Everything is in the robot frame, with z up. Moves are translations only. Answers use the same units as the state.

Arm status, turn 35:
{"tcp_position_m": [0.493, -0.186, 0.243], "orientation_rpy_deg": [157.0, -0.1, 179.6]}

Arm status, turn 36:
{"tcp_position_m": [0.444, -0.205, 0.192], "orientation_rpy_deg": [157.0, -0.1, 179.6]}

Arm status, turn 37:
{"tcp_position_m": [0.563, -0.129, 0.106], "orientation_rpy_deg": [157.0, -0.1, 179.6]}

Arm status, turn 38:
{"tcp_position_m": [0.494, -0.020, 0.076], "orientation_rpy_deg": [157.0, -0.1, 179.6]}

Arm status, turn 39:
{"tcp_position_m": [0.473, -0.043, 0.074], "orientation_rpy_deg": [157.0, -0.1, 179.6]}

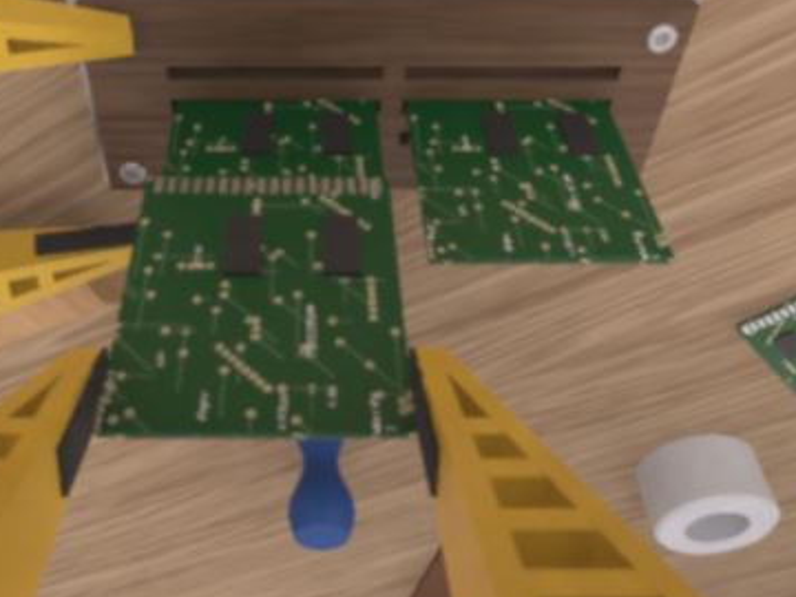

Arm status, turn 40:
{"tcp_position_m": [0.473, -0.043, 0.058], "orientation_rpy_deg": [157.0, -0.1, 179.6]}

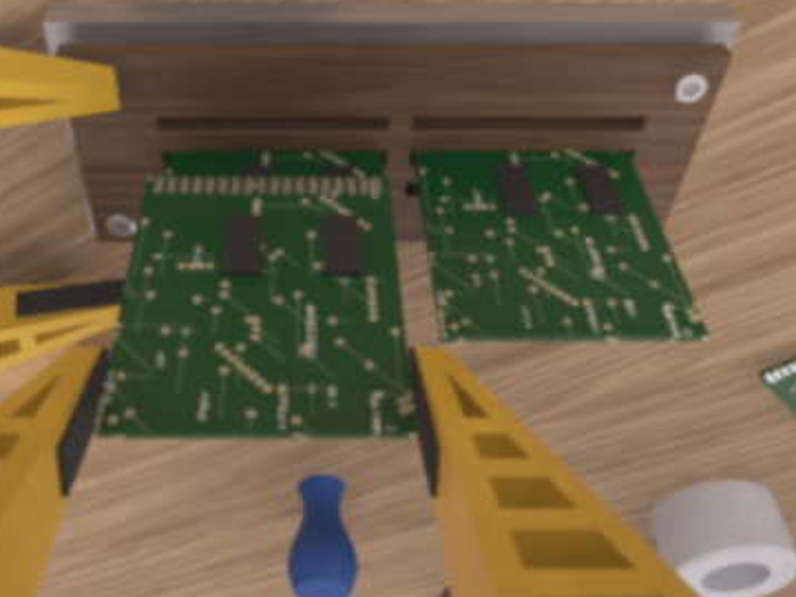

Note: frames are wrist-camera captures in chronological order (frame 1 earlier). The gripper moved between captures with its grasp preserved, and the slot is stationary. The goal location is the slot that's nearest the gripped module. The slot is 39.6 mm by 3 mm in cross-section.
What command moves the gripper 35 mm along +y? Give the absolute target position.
[0.473, -0.008, 0.058]
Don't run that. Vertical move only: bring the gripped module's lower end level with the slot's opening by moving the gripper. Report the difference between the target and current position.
[0.000, 0.000, -0.015]
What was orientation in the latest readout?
[157.0, -0.1, 179.6]
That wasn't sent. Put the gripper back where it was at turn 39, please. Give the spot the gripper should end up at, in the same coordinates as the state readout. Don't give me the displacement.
[0.473, -0.043, 0.074]
